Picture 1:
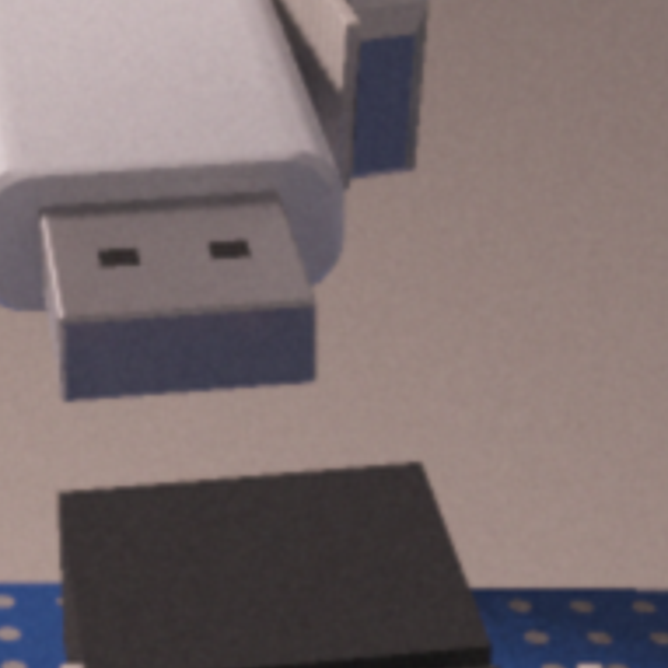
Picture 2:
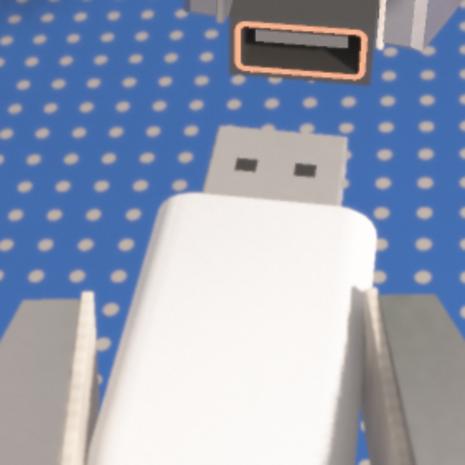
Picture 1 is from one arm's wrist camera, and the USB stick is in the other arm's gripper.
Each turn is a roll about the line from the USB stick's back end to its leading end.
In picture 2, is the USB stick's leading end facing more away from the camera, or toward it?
away
